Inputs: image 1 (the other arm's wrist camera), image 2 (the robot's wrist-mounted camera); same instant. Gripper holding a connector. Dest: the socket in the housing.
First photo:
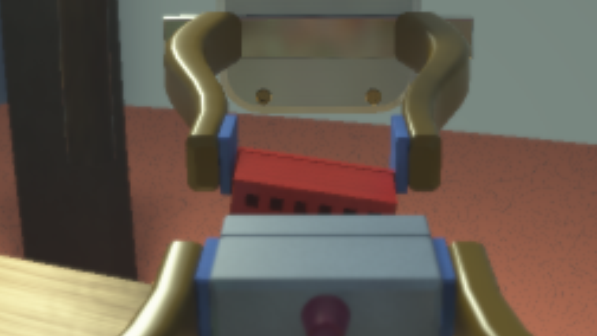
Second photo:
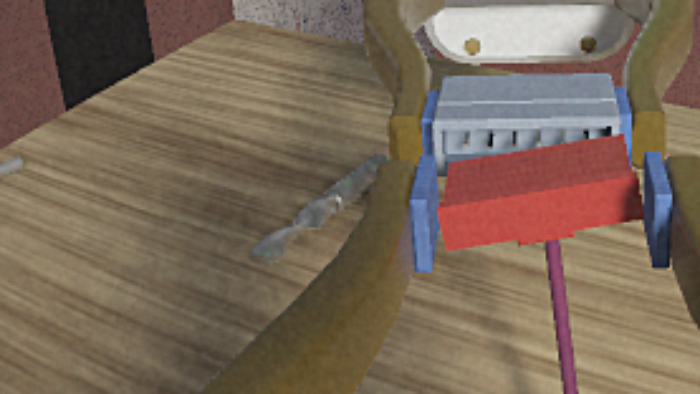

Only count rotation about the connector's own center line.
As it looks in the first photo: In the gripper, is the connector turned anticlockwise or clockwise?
Clockwise

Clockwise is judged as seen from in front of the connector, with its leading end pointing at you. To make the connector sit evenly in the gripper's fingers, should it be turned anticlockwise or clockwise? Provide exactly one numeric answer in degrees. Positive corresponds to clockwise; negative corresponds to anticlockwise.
-9

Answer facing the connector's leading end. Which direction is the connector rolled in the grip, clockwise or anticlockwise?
Clockwise

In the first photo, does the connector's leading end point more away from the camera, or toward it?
Toward
